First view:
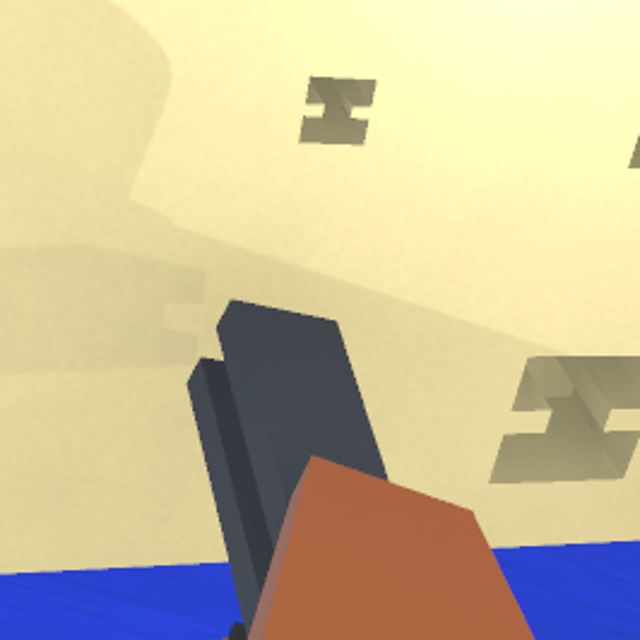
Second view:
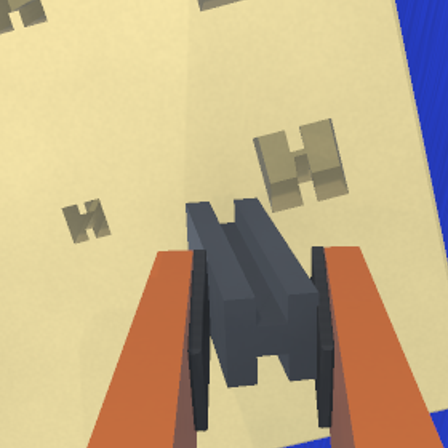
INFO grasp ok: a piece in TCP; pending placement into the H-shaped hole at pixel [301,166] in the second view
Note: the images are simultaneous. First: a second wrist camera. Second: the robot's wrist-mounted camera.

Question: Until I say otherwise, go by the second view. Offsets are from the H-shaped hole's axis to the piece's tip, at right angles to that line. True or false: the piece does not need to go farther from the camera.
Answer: True
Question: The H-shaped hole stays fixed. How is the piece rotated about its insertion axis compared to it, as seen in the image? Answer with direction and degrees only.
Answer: clockwise 13 degrees
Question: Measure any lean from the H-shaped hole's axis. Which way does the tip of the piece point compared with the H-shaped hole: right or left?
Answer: Left
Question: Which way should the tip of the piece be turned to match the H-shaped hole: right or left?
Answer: Right
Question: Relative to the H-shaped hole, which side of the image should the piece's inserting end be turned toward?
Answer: Right
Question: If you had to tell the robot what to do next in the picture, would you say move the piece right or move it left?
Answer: I'd say move it right.
